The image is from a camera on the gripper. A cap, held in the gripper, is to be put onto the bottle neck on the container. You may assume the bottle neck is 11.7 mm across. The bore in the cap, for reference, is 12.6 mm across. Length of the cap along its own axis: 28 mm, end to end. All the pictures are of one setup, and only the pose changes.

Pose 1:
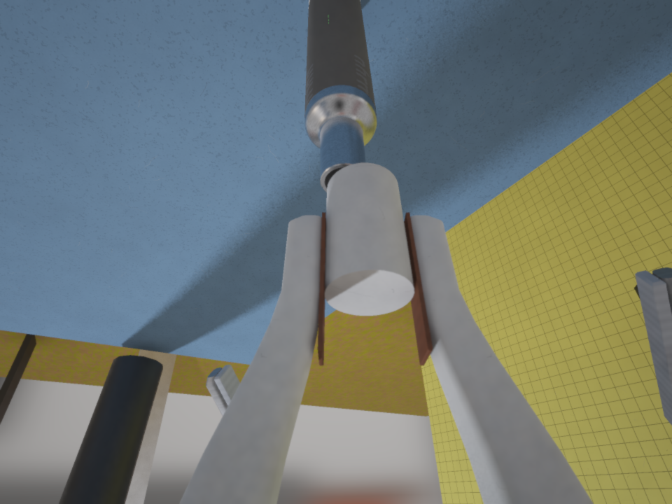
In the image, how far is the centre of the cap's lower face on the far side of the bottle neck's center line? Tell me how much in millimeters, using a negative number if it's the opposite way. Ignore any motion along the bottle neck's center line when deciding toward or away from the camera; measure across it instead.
-1.9
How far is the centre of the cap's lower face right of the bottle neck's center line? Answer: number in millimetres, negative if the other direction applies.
4.2
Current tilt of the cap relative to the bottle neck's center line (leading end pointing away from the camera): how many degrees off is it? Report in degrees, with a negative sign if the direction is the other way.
3.7

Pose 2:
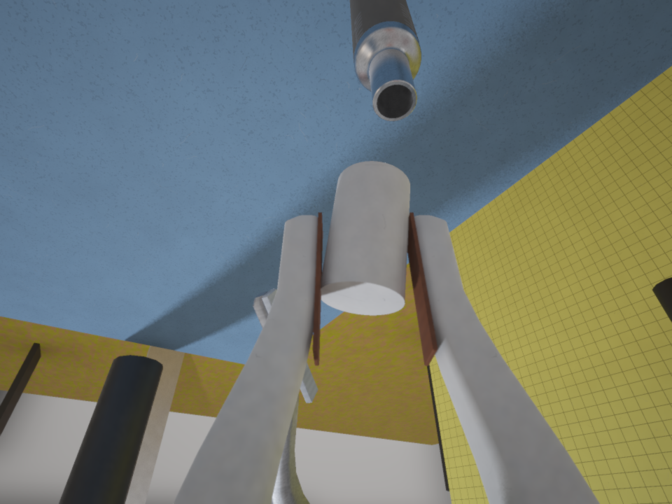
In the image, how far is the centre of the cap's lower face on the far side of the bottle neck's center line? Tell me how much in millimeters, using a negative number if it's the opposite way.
3.2
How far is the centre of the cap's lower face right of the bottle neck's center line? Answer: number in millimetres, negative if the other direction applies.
-7.8
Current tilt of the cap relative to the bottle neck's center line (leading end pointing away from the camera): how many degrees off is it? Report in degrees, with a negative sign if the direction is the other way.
-6.5

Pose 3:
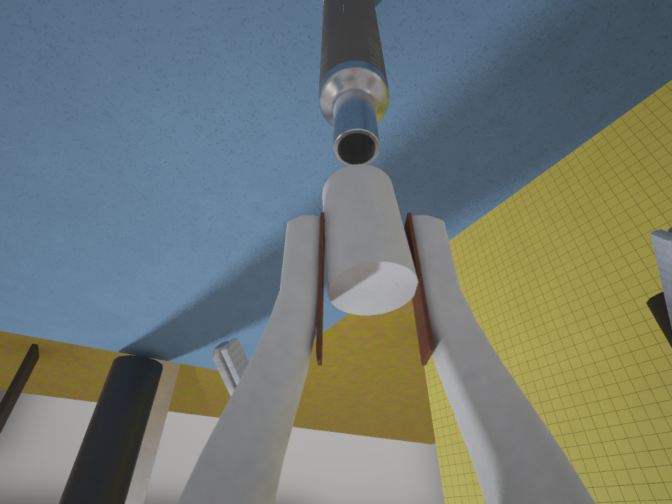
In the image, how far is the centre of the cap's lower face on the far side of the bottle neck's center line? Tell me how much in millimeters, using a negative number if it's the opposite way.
2.8
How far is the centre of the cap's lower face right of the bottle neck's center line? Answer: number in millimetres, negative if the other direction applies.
-0.4
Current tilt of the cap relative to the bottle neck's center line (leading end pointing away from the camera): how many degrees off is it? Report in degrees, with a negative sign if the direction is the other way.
4.4

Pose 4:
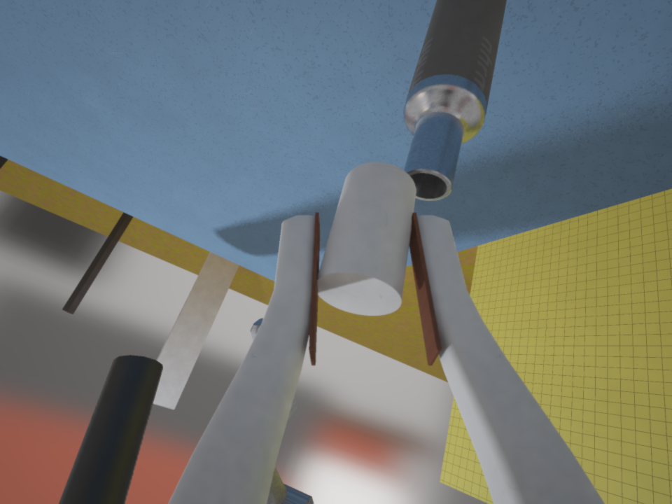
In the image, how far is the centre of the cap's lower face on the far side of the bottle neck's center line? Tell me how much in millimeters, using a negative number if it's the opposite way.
0.2
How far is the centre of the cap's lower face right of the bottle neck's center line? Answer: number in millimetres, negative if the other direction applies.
-10.0
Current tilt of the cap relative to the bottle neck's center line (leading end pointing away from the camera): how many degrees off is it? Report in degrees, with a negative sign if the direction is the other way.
9.1

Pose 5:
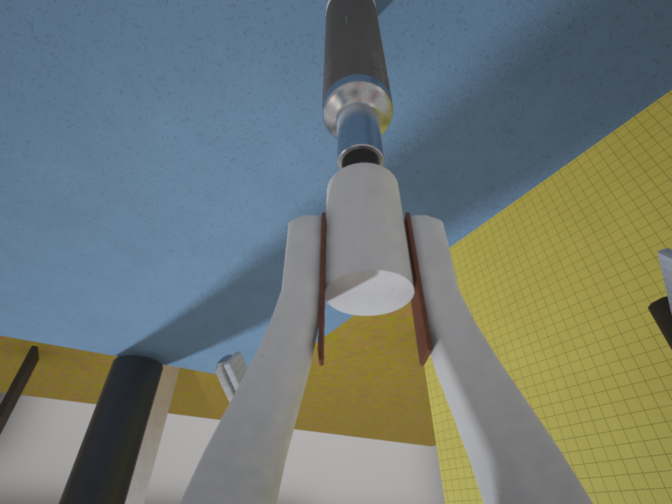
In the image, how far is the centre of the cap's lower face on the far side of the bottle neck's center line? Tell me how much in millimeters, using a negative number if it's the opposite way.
0.0
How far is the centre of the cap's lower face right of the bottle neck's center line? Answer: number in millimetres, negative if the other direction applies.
0.0
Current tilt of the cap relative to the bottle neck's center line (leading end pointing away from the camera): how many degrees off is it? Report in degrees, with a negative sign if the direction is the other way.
0.0

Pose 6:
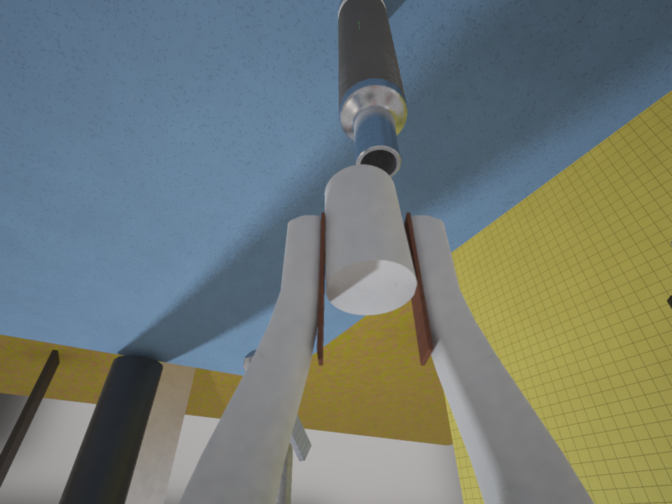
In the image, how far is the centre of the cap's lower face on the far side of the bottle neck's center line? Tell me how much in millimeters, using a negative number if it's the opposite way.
-2.4
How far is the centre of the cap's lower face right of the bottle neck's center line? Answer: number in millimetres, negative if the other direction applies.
-5.2
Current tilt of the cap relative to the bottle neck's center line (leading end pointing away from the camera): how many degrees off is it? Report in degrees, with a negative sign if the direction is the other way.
5.3

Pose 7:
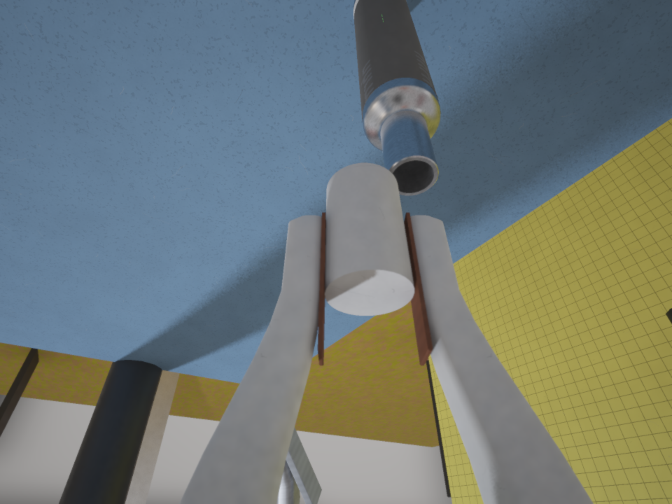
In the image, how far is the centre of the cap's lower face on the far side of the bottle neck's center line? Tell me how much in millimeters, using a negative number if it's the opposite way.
1.4
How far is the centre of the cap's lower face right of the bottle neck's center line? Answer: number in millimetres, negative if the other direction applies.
-11.7
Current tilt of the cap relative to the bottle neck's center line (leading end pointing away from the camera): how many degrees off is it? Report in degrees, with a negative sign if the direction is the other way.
0.0
